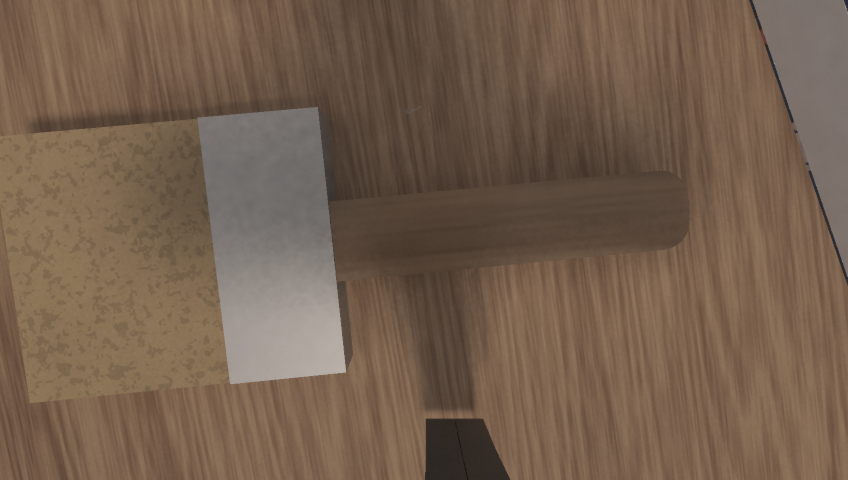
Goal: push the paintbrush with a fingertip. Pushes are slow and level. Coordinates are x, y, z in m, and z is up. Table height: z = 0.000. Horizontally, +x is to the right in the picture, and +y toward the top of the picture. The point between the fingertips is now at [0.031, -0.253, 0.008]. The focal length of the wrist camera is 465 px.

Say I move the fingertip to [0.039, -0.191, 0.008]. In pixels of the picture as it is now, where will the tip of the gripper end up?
[488, 170]

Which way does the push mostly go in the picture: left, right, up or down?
up

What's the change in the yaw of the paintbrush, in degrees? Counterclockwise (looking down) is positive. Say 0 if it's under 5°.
19
